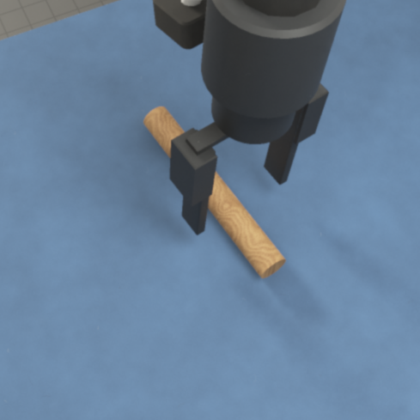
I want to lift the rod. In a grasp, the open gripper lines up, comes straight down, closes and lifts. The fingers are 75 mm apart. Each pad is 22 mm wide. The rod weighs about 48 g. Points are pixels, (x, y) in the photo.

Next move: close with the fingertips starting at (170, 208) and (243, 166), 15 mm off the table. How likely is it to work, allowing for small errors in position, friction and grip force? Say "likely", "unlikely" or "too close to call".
too close to call
